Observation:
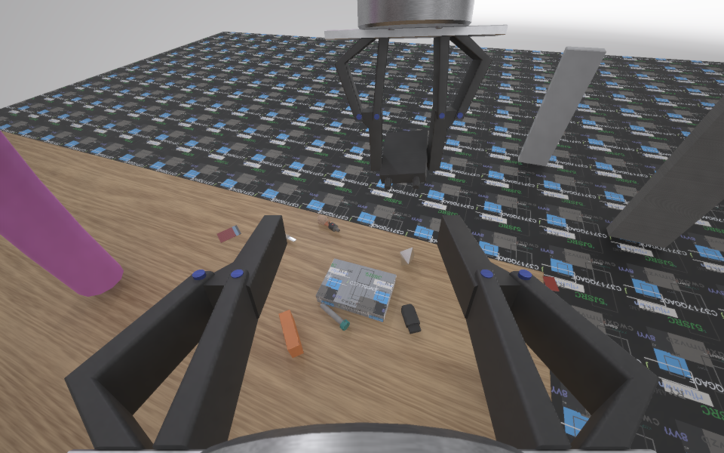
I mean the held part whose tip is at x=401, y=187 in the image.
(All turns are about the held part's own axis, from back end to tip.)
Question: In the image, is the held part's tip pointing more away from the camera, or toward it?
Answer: toward
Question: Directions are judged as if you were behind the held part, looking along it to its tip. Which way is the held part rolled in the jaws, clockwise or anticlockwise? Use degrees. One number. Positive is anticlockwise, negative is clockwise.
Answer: -11
